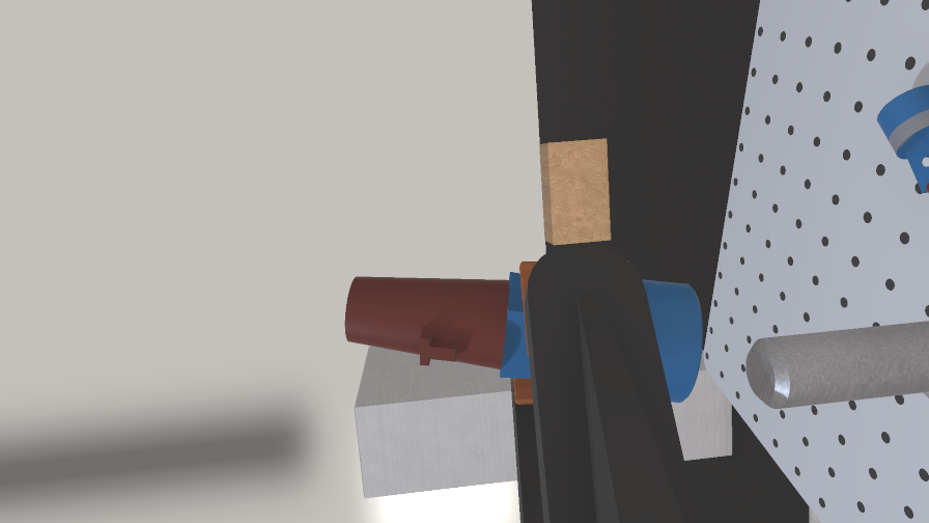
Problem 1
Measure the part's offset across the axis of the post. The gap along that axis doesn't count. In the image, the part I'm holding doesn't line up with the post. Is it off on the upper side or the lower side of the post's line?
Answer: upper
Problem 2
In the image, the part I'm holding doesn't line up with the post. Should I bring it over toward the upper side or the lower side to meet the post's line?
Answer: lower
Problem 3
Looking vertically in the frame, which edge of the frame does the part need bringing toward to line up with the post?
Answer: The bottom edge
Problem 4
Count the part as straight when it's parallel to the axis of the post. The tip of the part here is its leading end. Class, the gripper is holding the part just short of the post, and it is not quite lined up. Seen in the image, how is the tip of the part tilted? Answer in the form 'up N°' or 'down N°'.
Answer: down 12°
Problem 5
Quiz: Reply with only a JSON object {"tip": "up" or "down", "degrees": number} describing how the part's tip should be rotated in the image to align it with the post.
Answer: {"tip": "up", "degrees": 12}
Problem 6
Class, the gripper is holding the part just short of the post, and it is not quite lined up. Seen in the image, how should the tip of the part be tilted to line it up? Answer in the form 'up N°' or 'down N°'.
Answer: up 12°
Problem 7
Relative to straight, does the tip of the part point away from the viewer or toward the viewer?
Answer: toward
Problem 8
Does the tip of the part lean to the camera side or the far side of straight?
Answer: It leans to the camera side, by 5°.
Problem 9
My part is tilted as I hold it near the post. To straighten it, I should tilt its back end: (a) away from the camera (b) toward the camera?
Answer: b
